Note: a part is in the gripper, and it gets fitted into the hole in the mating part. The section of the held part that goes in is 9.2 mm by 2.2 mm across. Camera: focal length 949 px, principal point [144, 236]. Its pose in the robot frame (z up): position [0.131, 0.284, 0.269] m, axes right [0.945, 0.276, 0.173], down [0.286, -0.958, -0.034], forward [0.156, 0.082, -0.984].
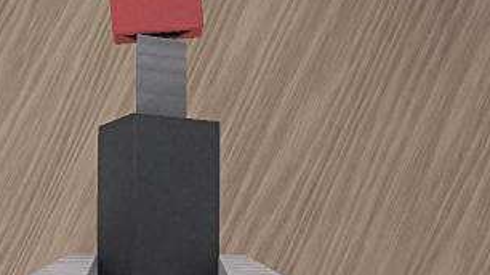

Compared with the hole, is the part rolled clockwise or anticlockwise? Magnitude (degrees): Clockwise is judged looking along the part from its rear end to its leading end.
27.3° clockwise
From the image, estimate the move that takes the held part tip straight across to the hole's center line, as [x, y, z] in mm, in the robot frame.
[0.3, 0.0, -1.6]
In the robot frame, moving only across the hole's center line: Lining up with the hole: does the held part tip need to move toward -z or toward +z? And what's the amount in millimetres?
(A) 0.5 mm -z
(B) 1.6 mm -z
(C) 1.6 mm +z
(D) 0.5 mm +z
B
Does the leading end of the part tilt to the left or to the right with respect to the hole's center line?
Right
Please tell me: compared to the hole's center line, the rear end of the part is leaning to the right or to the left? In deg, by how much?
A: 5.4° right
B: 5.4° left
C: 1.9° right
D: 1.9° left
B
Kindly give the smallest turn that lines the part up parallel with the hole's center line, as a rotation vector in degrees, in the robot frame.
[-2, 0, 5]
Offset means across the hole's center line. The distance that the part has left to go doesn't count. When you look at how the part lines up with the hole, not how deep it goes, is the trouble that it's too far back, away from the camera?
No
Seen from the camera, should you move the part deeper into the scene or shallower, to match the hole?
Deeper
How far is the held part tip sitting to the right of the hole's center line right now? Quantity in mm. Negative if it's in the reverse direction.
0.1
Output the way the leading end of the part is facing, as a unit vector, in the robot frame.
[-0.27, 0.96, -0.03]
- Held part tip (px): [158, 39]
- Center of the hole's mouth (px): [158, 35]
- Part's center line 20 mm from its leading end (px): [157, 160]
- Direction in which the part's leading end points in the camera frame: [0.01, -1.00, 0.07]
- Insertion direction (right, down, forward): [-0.08, -0.99, 0.09]
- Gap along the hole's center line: 1.1 mm
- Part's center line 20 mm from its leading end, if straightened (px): [169, 160]
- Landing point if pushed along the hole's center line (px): [158, 32]
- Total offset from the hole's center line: 1.6 mm
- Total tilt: 5.5°
